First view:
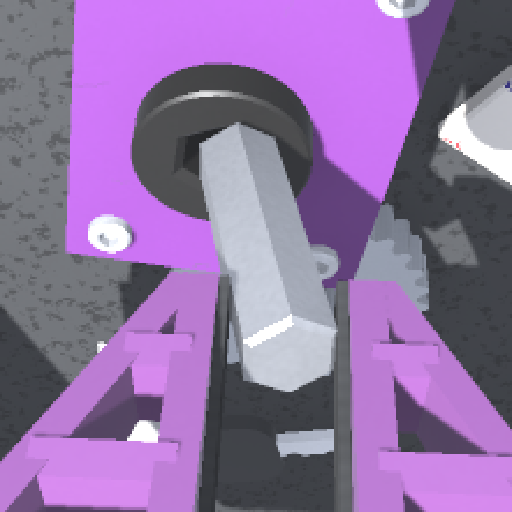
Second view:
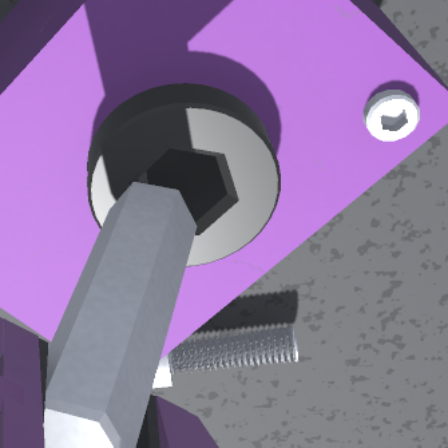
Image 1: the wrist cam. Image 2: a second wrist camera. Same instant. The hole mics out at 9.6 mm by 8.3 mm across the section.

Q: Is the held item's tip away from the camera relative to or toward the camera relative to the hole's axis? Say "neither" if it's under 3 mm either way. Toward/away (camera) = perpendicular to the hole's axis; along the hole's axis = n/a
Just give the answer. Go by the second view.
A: neither
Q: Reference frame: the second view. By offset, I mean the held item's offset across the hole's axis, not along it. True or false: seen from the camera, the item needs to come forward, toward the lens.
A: True
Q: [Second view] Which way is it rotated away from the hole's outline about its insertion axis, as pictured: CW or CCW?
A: CCW
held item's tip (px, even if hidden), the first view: (236, 156)
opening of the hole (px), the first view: (221, 163)
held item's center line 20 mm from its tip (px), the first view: (269, 276)
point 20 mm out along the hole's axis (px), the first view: (207, 305)
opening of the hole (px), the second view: (183, 191)
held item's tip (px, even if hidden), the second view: (153, 214)
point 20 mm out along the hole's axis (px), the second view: (207, 317)
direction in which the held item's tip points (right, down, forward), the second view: [0.30, -0.47, 0.83]
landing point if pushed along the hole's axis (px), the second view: (152, 204)
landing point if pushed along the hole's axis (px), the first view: (237, 143)
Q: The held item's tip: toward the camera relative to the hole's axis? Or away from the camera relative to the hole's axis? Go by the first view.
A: toward
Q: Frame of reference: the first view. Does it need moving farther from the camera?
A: Yes.
